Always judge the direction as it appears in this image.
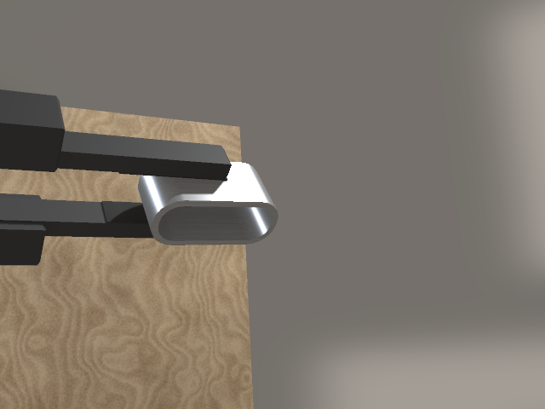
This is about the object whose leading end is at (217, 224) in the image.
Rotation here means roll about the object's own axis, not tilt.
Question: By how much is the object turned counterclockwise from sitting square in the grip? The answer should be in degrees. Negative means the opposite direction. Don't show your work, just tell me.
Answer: +2
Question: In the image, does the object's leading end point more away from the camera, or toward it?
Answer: Toward
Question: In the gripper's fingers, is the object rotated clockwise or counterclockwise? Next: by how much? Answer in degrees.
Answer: Counterclockwise, 2°
